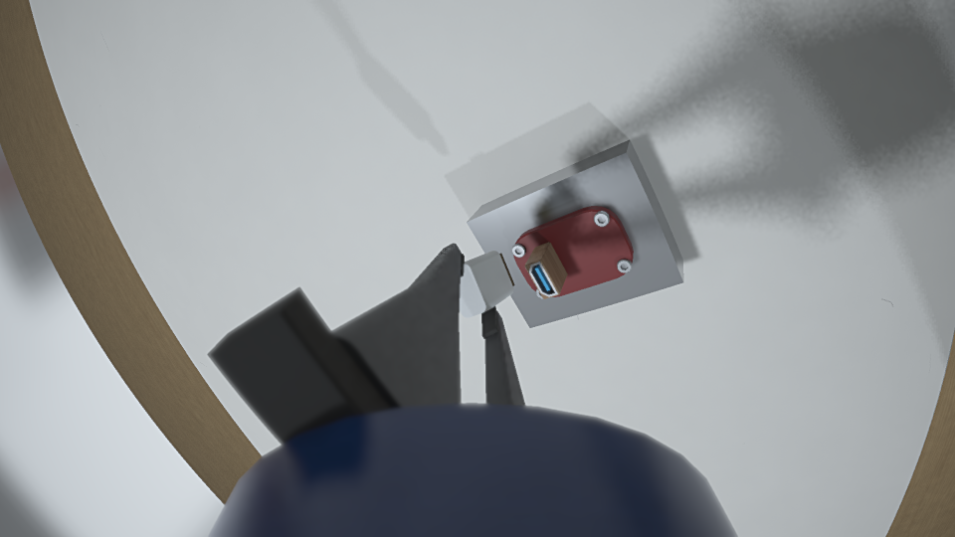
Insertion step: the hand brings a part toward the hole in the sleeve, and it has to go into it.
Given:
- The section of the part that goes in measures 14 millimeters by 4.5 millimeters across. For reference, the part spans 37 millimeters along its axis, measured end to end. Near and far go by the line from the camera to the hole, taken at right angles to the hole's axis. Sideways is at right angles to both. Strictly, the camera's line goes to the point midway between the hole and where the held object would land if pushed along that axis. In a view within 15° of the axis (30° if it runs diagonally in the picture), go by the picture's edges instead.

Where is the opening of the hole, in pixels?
[542, 280]
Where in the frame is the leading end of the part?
[503, 270]
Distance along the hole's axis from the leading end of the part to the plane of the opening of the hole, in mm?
6.5 mm
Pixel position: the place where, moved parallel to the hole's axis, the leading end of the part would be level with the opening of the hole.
[508, 263]
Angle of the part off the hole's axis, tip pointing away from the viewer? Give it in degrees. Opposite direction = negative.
17
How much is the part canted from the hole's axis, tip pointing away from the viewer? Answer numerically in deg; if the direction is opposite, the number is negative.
17
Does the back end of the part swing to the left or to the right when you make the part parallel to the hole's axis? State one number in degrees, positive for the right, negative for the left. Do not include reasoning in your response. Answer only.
10
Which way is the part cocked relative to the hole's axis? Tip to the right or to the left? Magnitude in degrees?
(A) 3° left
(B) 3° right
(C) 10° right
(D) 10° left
C
